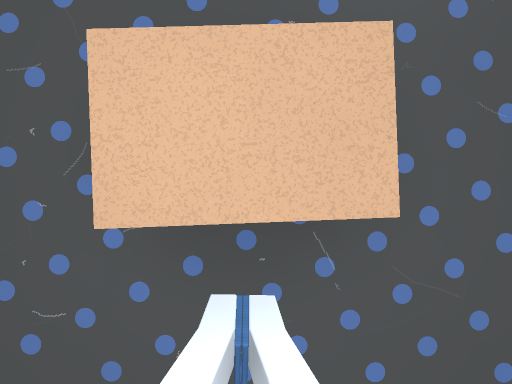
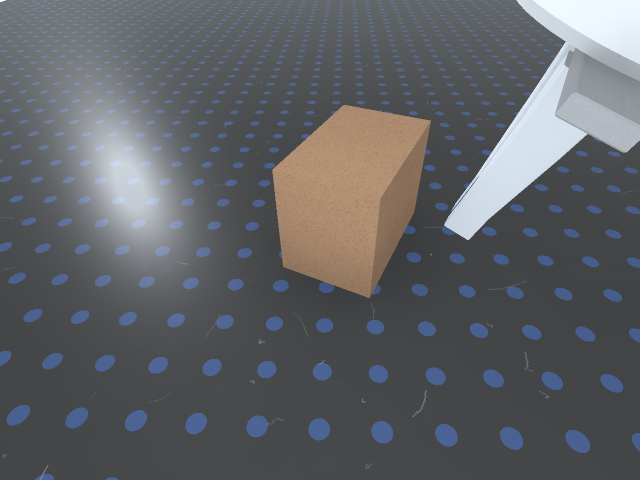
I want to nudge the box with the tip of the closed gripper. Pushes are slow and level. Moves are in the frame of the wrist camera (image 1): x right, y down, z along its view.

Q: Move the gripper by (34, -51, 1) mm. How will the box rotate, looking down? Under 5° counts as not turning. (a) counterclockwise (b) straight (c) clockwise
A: a
